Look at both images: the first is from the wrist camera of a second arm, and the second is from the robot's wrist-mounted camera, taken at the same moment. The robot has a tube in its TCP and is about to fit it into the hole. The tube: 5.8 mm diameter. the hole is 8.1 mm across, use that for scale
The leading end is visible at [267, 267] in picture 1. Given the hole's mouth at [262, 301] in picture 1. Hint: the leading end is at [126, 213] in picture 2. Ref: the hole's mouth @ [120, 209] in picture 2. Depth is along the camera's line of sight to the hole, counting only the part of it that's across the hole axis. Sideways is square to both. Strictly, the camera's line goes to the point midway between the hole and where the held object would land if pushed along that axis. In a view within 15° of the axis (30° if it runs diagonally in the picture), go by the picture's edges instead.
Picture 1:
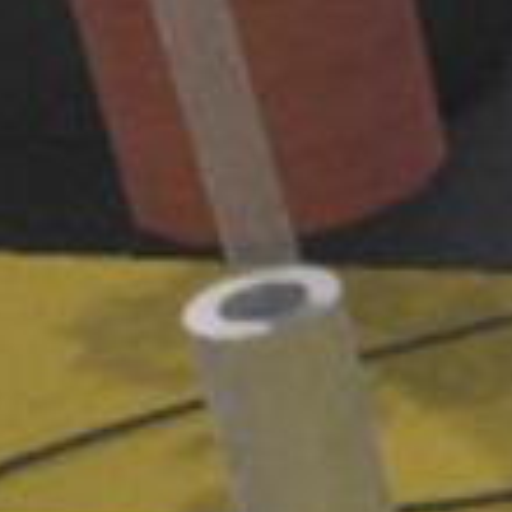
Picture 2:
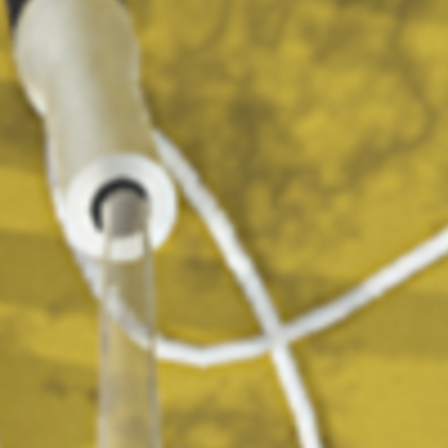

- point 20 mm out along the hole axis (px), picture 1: [214, 117]
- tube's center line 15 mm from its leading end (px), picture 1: [224, 124]
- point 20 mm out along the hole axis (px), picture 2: [144, 293]
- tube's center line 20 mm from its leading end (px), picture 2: [127, 294]
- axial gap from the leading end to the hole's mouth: 3.3 mm
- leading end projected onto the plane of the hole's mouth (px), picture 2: [122, 200]
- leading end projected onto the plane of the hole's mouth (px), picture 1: [274, 297]

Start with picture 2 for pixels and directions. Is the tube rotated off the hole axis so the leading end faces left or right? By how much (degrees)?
7° right

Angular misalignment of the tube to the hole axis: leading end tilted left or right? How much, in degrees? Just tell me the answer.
7° right

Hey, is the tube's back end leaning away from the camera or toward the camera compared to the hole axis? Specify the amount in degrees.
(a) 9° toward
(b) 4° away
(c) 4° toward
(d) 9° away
c

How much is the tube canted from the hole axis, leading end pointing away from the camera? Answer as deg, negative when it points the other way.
+4

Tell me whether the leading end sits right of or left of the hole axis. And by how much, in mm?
0.5 mm right

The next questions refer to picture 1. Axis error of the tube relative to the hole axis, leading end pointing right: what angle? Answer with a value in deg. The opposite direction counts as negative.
+1
